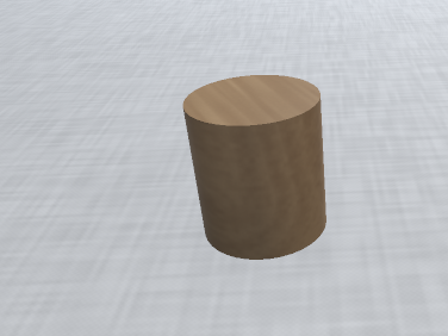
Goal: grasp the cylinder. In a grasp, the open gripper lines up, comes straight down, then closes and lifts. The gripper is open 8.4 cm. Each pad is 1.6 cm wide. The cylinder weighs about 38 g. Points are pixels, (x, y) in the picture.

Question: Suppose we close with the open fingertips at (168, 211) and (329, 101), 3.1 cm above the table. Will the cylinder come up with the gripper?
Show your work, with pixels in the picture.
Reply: Way in: clear.
The fingers overlap it by 1.5 cm from their tips.
Width at the pads: 4.1 cm
Once gripped, the pads press on it head-on.
Weight: about 38 g
Center of mass: (259, 163), 0.3 cm horizontally from the middle of where it's gripped
The pads can hold that.
Answer: Yes.
